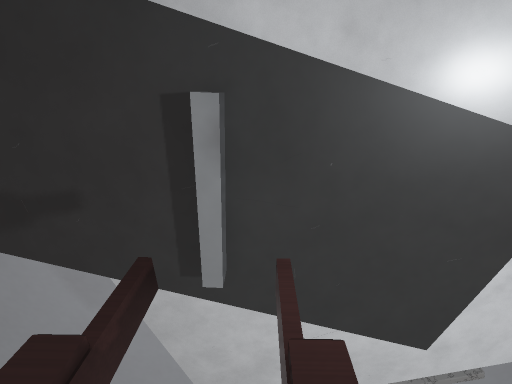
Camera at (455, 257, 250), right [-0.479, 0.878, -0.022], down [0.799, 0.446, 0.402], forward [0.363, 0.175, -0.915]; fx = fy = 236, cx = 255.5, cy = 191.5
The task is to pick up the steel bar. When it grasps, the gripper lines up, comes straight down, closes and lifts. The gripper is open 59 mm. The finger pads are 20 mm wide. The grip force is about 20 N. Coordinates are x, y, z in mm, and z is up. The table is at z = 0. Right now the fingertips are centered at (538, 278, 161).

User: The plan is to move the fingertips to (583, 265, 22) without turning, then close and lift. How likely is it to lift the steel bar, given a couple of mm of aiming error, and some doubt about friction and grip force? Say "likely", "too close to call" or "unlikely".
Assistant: too close to call

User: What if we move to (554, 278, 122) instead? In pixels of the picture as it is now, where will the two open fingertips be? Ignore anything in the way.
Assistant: (171, 247) and (260, 247)

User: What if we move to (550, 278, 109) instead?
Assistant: (179, 232) and (262, 233)

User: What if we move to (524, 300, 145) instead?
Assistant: (215, 249) and (323, 250)

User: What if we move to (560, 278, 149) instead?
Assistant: (151, 284) and (254, 285)

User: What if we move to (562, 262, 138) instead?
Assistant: (133, 261) and (230, 262)

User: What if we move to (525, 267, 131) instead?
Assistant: (166, 213) and (268, 213)

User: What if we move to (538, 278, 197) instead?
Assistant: (114, 344) and (281, 348)
